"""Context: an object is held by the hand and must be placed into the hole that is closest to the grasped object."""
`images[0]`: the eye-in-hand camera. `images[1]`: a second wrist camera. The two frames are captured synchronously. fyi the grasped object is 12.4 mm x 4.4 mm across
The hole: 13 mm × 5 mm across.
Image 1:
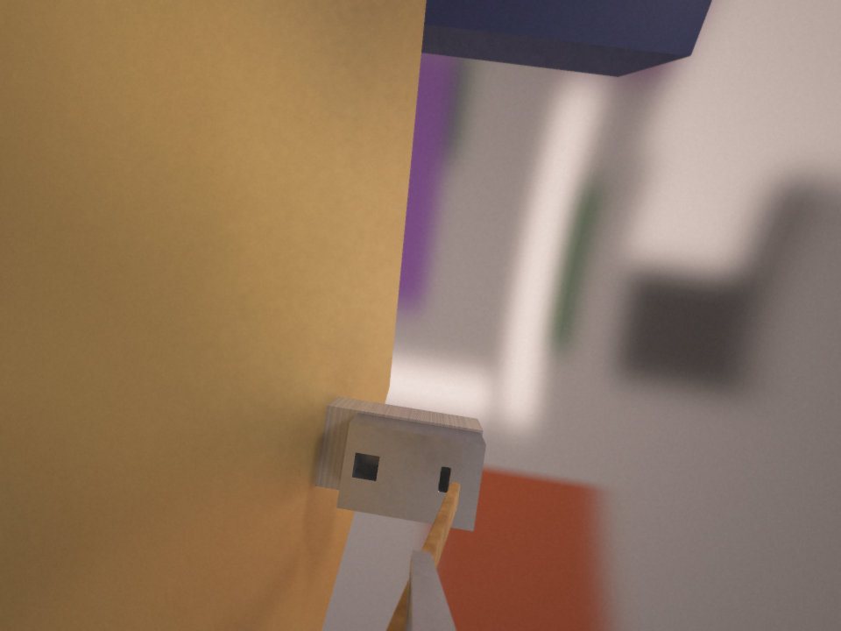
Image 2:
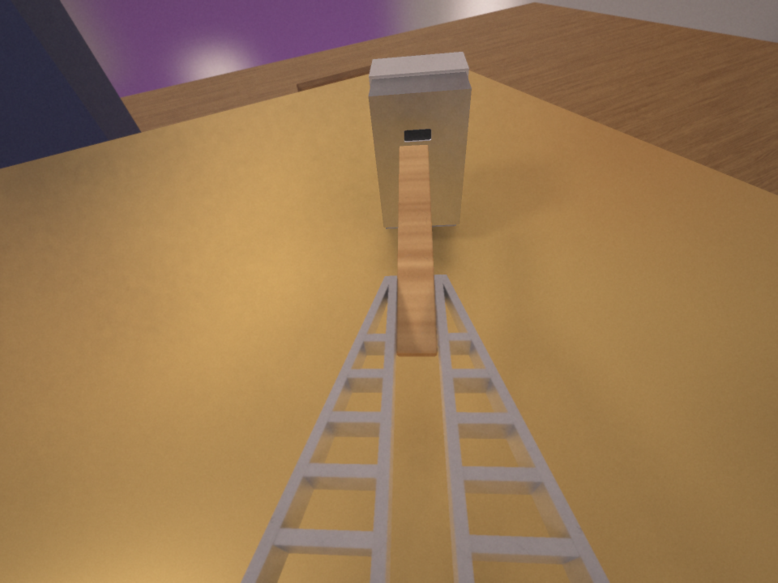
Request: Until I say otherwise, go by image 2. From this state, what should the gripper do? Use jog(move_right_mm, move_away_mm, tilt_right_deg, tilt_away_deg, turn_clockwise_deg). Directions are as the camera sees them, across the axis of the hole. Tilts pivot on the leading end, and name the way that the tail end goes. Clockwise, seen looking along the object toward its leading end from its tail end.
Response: jog(1.9, 3.6, 0, -12, -1)
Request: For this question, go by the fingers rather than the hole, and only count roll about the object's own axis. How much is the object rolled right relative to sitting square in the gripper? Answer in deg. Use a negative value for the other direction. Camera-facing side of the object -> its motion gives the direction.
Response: 0
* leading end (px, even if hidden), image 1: (454, 495)
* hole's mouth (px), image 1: (444, 480)
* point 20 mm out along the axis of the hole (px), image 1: (445, 497)
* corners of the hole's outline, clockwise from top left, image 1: (441, 466), (451, 468), (447, 493), (437, 491)
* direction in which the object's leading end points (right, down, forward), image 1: [0.25, 0.06, 0.97]
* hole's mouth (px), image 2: (417, 135)
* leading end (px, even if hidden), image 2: (413, 148)
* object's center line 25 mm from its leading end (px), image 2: (414, 191)
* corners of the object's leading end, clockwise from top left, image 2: (400, 146), (426, 145), (426, 151), (401, 152)
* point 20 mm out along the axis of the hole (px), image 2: (418, 155)
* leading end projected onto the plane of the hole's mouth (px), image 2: (413, 128)
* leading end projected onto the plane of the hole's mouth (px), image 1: (451, 477)
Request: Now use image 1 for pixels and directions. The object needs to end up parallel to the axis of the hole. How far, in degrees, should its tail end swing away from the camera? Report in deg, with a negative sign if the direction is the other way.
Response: 3
